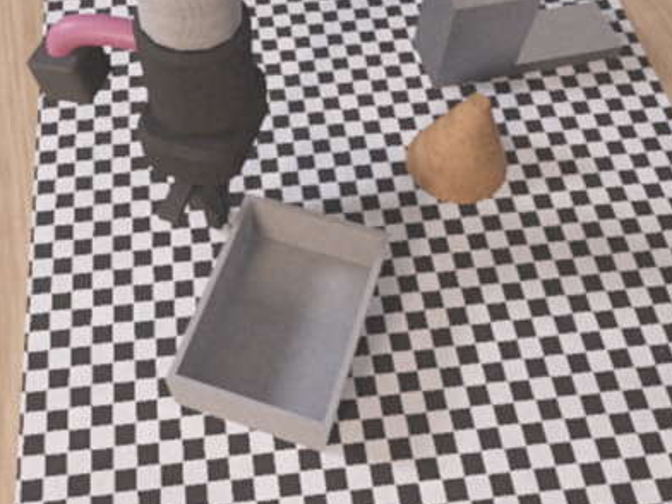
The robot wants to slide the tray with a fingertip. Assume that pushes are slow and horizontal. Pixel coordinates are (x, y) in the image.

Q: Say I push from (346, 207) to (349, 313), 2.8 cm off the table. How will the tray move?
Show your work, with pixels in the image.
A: In the image, it goes mostly down.
The center of mass is at (283, 321). Projected to the push's height, it's at (283, 311).
The push's line passes right of the center of mass.
Pushing down, right of the center of mass, turns it clockwise.
Answer: It slides, and turns clockwise by about 30° (seen from above).
